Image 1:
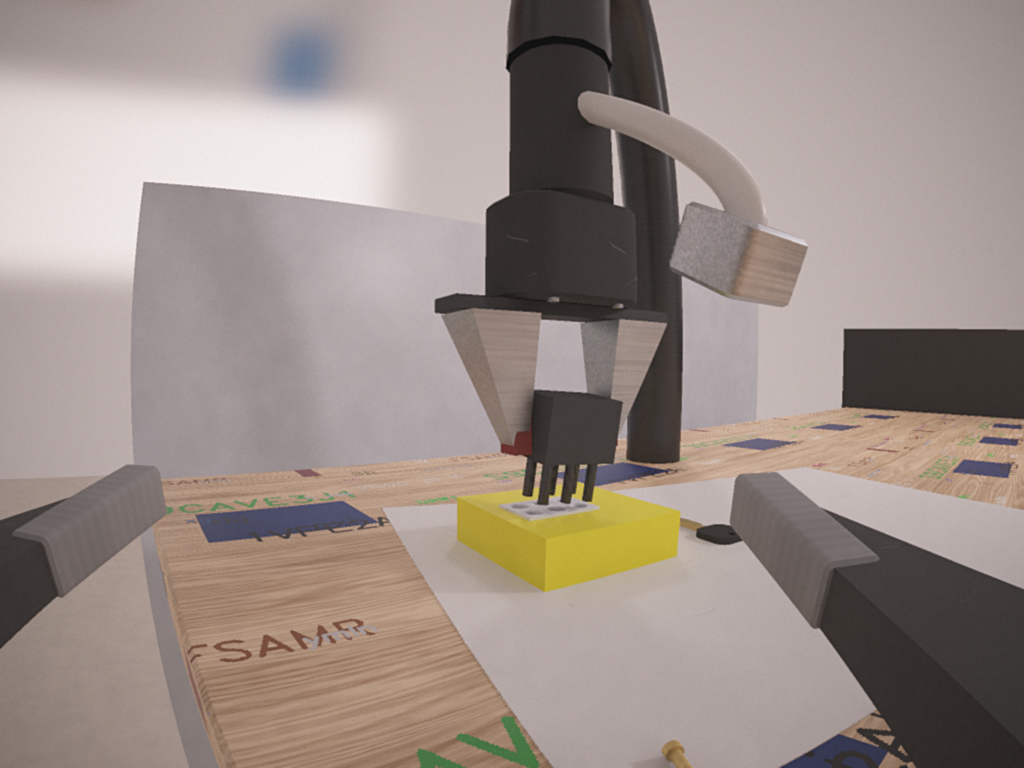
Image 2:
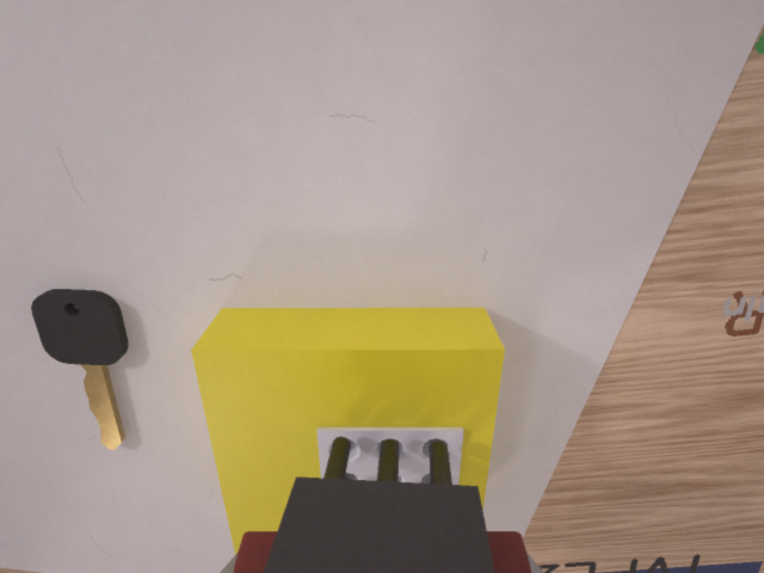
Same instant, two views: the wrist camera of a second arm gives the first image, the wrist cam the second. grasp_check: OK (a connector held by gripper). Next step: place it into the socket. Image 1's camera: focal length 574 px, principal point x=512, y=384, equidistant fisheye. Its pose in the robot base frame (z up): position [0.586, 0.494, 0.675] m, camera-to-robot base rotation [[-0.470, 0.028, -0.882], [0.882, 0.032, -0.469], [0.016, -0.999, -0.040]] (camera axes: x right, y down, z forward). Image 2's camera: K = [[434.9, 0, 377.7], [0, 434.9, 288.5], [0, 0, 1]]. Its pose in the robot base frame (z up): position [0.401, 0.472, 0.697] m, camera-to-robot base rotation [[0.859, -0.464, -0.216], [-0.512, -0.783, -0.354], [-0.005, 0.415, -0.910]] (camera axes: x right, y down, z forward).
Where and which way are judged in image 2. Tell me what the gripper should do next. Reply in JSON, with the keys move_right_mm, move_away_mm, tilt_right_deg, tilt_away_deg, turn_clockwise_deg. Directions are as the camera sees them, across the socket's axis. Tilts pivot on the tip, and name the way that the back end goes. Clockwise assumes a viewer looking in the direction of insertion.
{"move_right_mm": 0.1, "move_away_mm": 5.7, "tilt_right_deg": 4, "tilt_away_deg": 6, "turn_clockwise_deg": 0}
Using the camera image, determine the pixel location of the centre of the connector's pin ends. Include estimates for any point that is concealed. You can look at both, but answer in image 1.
x=557, y=498
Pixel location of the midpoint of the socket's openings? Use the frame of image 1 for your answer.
x=549, y=506
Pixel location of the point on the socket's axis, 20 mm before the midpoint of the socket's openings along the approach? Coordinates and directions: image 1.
x=550, y=462
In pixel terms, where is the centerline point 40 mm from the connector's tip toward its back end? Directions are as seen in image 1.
x=570, y=409
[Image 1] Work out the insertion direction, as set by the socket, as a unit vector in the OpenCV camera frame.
[-0.02, 1.00, 0.04]
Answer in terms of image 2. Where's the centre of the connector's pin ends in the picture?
x=389, y=466
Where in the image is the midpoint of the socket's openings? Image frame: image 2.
x=390, y=467
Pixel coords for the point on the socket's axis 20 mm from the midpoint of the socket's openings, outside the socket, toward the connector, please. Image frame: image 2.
x=391, y=537
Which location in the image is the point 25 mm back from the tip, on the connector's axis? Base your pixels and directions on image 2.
x=383, y=555
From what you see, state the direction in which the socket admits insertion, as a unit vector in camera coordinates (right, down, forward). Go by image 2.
[0.01, -0.41, 0.91]
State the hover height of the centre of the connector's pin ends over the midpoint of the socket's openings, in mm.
4.8 mm
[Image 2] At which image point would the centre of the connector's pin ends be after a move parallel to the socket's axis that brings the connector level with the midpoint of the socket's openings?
x=389, y=451
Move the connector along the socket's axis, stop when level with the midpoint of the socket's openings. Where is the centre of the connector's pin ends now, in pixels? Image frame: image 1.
x=557, y=508
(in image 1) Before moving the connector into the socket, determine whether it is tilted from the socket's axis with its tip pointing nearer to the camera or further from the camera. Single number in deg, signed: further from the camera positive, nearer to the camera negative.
+2.4
